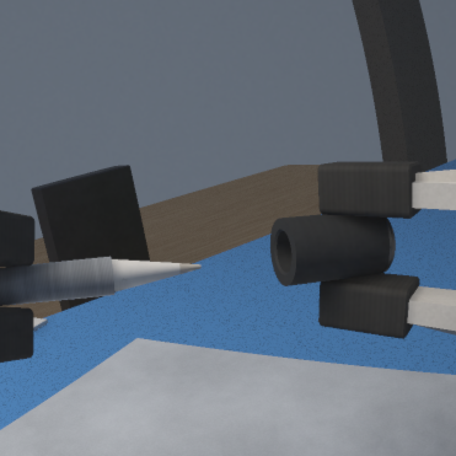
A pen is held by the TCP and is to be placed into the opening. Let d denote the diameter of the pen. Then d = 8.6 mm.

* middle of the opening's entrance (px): [282, 252]
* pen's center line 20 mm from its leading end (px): [113, 275]
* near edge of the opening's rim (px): [290, 251]
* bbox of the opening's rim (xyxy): [274, 231, 290, 272]
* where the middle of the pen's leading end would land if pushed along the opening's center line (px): [270, 258]

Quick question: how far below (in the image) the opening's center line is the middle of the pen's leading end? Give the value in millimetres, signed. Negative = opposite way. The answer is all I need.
1.2

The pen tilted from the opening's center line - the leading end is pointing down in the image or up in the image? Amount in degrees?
0.0 deg

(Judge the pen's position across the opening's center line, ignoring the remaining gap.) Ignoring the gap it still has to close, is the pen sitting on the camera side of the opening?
No
